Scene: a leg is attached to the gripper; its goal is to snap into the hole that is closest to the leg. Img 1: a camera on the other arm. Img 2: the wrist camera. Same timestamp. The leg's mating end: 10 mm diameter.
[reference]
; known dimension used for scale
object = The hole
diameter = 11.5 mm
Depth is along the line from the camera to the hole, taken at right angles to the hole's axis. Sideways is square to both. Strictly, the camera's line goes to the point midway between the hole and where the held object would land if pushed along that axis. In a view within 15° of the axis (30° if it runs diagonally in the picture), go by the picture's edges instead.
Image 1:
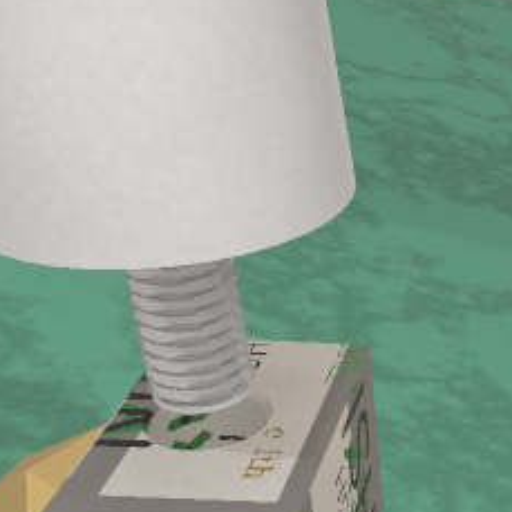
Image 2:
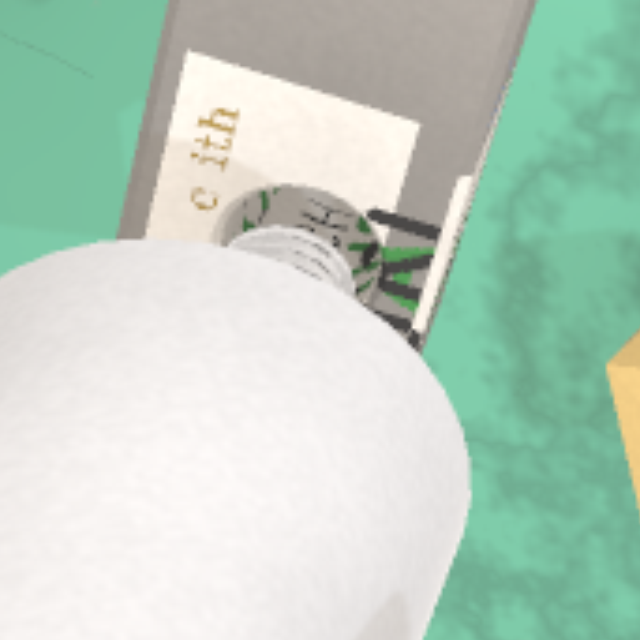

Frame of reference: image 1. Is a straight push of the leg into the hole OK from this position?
Yes. It's lined up and straight, so slide it straight in.
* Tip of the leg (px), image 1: (203, 391)
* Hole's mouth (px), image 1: (207, 416)
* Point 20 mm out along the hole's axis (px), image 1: (175, 233)
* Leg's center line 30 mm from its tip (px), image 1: (148, 95)
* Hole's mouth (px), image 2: (299, 257)
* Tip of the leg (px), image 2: (287, 279)
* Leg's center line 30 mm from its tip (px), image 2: (154, 558)
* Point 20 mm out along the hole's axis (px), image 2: (217, 424)
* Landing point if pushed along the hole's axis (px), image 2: (298, 257)
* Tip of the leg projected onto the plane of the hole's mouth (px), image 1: (208, 416)
